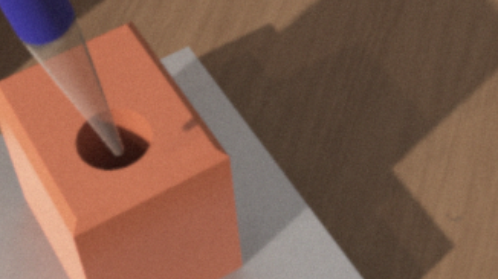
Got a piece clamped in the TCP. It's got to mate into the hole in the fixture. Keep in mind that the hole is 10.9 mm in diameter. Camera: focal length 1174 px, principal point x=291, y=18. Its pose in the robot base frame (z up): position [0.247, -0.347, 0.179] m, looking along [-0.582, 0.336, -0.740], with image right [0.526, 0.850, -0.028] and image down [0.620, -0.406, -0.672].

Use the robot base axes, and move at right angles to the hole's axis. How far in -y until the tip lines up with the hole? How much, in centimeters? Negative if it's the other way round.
-0.16
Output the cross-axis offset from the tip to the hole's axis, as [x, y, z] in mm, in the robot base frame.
[-6.9, 1.6, 0.0]
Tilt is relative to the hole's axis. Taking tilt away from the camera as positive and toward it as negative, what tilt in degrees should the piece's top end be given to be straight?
+5°
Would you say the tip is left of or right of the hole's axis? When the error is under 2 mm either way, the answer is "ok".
ok
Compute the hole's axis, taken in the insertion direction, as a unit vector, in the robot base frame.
[0.00, 0.00, -1.00]
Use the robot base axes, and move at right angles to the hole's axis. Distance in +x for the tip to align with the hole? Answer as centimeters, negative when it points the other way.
-0.69
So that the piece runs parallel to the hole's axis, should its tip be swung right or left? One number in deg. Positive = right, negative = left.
-9
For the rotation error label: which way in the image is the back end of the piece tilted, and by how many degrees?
Left, 9°
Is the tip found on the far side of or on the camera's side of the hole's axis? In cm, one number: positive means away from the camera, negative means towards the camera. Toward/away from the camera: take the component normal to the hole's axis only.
-0.71
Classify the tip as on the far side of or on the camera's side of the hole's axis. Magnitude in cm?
camera's side, 0.71 cm
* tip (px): x=119, y=150
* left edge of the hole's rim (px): x=75, y=148
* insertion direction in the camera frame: [0.03, 0.67, 0.74]
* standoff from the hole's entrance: 0.63 cm
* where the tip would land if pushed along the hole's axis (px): x=125, y=177
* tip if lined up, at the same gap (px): x=107, y=111
